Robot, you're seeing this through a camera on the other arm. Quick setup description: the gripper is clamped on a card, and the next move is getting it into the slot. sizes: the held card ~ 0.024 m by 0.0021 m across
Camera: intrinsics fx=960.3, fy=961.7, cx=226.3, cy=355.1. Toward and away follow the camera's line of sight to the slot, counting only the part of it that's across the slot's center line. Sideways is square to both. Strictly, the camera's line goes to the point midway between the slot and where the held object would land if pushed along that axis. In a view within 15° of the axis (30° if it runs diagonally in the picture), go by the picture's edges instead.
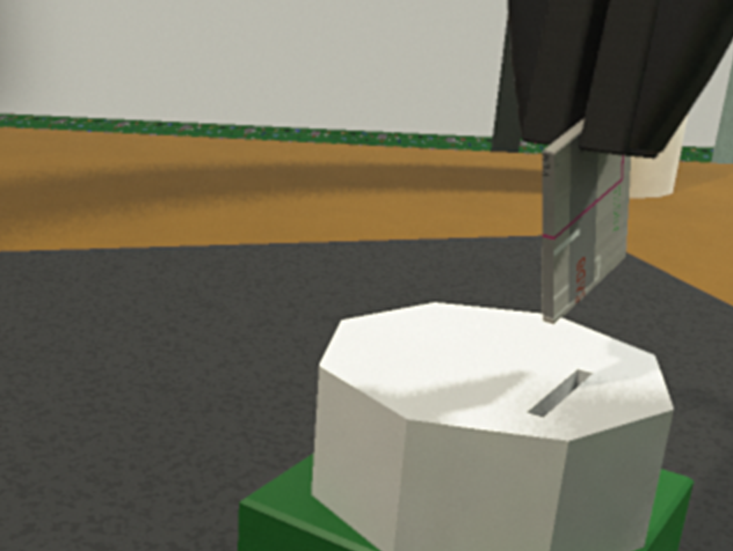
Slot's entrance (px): (561, 391)
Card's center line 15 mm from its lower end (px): (587, 214)
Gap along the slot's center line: 17.6 mm
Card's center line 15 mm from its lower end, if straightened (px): (599, 204)
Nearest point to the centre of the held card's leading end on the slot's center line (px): (577, 297)
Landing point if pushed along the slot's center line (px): (569, 380)

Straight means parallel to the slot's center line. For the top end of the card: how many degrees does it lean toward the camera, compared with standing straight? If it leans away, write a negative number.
+17.7°

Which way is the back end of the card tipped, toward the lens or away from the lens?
Toward the lens

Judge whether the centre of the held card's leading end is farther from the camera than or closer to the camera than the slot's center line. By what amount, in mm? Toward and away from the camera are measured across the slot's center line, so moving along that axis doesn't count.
5.7 mm farther

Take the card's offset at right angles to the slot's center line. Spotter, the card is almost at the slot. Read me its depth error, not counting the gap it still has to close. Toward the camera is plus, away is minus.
-5.7 mm

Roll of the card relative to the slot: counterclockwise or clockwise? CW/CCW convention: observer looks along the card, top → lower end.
Clockwise

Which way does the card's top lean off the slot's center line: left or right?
Left

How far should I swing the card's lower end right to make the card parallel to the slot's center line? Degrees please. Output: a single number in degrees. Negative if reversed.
-6.4
